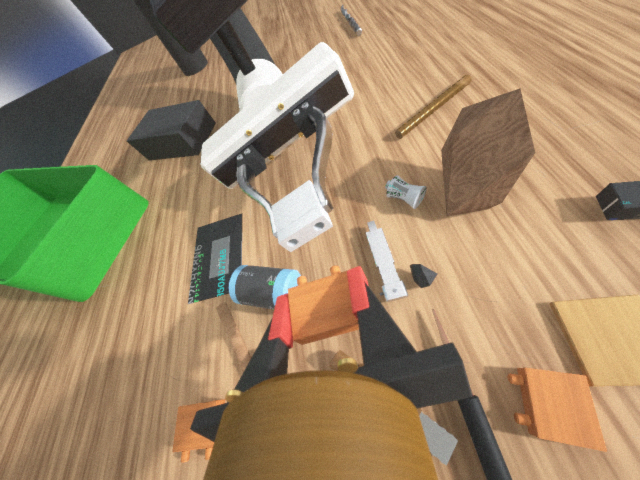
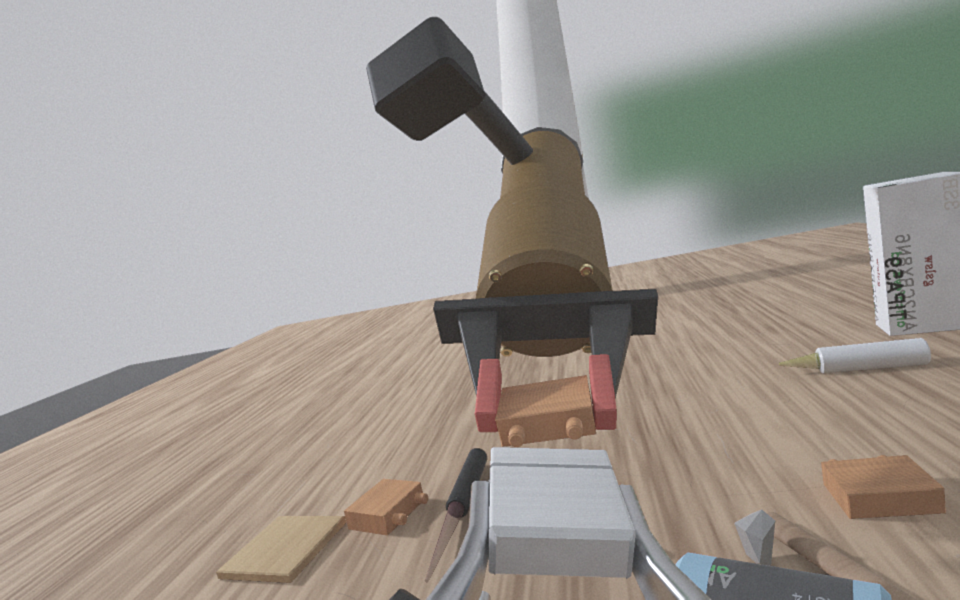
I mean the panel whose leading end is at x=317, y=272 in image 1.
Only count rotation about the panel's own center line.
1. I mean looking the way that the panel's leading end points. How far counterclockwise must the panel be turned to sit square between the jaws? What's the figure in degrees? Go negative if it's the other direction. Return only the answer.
7.2
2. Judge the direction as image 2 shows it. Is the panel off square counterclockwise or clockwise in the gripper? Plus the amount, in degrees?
Counterclockwise, 7.2°
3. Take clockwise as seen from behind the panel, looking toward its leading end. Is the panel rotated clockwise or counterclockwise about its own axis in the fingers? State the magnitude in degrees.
Clockwise, 7.2°
